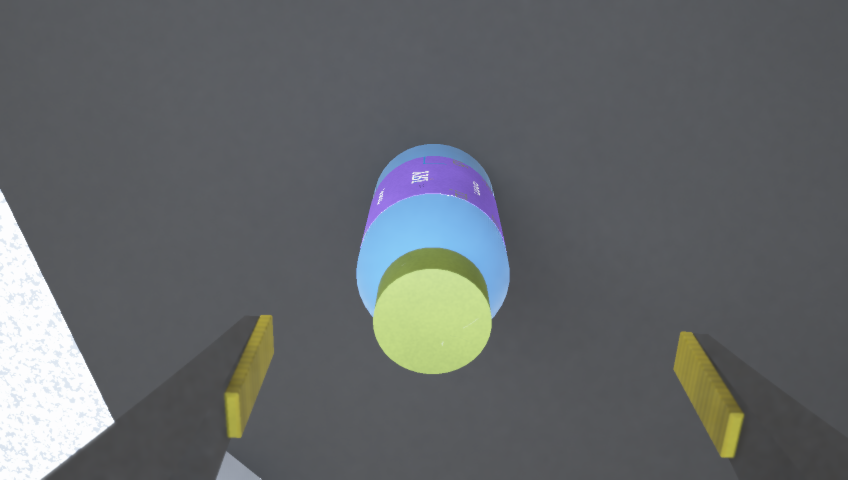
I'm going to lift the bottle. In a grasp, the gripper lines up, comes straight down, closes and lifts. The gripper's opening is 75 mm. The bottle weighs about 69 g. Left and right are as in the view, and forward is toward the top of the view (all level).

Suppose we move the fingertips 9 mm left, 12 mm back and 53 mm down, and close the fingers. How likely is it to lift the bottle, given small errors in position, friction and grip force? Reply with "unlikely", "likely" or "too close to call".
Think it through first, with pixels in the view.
Open fingertips: [283, 272] and [574, 283]
Their height above the table: 67 mm
Way in: clear.
The fingers overlap it by 19 mm from their tips.
Width at the pads: 32 mm
Once gripped, the pads press on it about 30° from head-on.
Weight: about 69 g
Center of mass: [433, 245], 3 mm horizontally from the middle of where it's gripped
The pads can hold that.
Answer: likely

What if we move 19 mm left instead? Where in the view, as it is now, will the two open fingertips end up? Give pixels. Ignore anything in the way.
[171, 332] and [572, 349]

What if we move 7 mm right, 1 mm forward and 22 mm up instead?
[291, 393] and [763, 412]

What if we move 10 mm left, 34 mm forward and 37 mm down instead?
[251, 109] and [599, 123]
